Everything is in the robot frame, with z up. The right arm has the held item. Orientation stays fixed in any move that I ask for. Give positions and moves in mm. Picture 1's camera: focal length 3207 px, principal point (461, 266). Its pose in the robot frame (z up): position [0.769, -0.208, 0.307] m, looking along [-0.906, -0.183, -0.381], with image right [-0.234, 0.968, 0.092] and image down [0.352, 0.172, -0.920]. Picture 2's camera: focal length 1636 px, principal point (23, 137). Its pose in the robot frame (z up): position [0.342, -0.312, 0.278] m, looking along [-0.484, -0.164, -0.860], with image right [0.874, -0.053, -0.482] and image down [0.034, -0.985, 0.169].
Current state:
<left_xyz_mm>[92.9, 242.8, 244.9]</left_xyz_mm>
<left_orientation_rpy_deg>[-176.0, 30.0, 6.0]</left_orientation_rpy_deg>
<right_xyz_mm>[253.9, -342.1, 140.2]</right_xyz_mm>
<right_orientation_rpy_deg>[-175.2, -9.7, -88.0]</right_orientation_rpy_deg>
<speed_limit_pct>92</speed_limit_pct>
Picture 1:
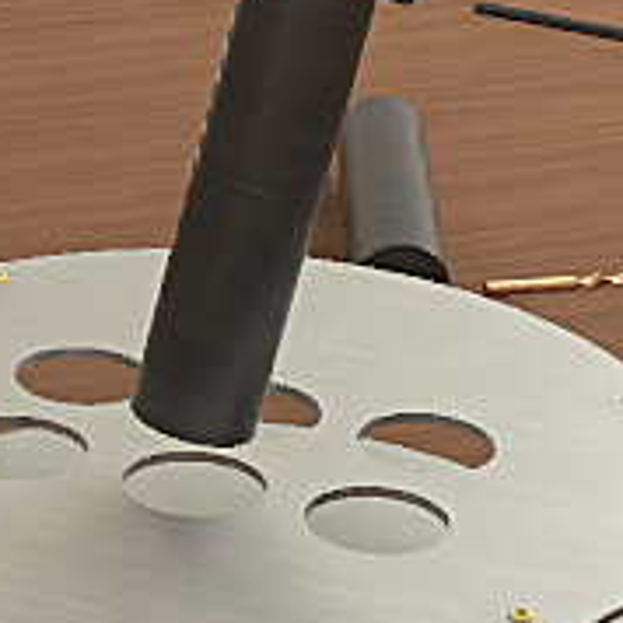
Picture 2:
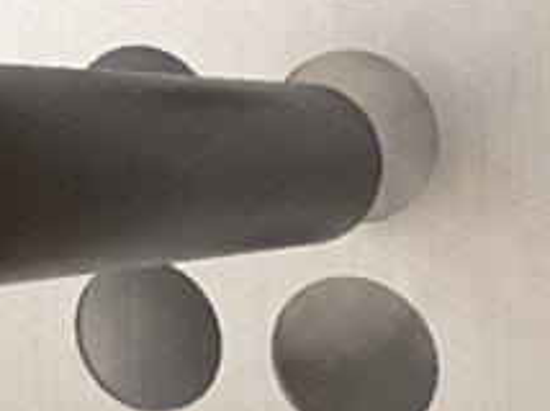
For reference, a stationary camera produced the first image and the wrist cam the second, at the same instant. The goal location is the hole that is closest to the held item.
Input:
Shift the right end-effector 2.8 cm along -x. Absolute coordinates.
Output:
[225.9, -342.1, 140.2]
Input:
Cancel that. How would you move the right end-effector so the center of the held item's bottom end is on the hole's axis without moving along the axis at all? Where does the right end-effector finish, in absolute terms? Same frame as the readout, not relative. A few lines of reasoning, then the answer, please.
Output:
Now at [253.9, -342.1, 140.2]
Move by [3.2, 2.2, 0.0]
x: 253.9 + 3.2 = 257.1
y: -342.1 + 2.2 = -339.9
z: 140.2 + 0.0 = 140.2
Answer: [257.1, -339.9, 140.2]
